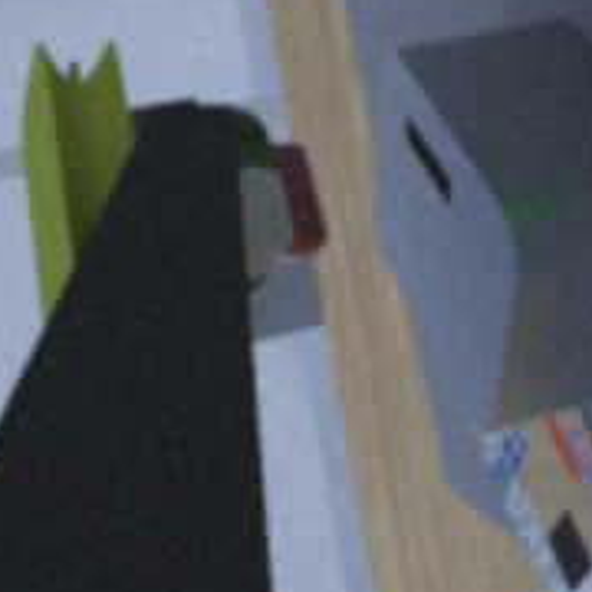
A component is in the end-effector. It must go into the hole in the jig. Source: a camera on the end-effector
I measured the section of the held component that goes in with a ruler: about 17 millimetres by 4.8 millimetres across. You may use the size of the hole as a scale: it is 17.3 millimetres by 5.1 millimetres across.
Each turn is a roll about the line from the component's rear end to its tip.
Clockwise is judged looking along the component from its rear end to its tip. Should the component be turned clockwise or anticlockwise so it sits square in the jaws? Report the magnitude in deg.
anticlockwise, 20°

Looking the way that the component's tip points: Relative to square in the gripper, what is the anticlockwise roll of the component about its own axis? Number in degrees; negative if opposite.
-20

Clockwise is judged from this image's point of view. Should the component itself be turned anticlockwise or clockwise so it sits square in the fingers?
anticlockwise
